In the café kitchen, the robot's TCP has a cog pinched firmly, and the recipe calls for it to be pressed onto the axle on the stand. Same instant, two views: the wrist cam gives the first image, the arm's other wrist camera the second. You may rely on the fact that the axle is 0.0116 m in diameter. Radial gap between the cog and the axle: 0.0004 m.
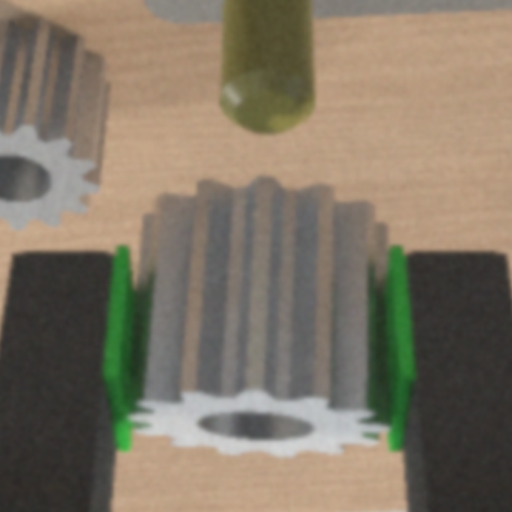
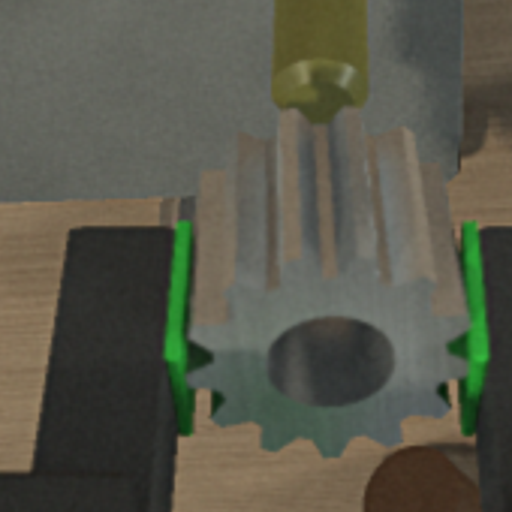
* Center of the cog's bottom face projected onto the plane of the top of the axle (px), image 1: [265, 120]
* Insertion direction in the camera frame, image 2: [0.00, -0.75, 0.67]
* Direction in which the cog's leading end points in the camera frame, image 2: [-0.05, -0.57, 0.82]

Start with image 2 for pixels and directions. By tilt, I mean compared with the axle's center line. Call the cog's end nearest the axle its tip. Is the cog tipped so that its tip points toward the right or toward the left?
Its tip points toward the left.
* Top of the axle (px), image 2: [319, 103]

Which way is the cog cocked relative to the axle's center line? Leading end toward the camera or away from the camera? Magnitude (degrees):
Away, 14°

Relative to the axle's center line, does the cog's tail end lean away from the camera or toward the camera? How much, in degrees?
Toward, 14°
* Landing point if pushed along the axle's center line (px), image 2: [321, 97]
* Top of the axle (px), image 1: [267, 113]
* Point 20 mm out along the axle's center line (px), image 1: [268, 253]
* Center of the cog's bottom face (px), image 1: [265, 226]
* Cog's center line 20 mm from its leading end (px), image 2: [329, 346]

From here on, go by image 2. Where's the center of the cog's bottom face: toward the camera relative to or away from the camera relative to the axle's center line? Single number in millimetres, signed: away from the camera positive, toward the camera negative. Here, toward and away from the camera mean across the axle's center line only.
-1

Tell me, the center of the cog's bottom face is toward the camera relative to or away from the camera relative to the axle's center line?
Toward
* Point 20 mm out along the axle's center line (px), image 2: [318, 248]
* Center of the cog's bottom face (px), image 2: [321, 207]

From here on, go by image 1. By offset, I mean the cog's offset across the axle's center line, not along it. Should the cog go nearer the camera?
Yes
